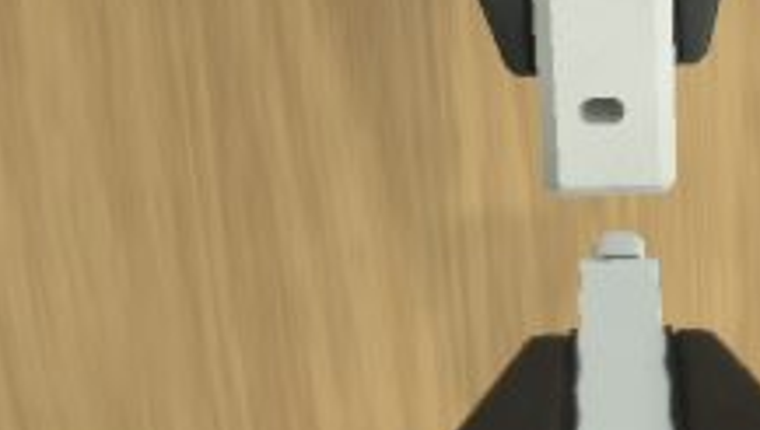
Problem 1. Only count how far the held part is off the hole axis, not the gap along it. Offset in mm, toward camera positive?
2 mm
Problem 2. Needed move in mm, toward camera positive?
-2 mm
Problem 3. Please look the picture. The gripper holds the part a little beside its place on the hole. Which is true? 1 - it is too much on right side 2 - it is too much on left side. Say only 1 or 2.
1
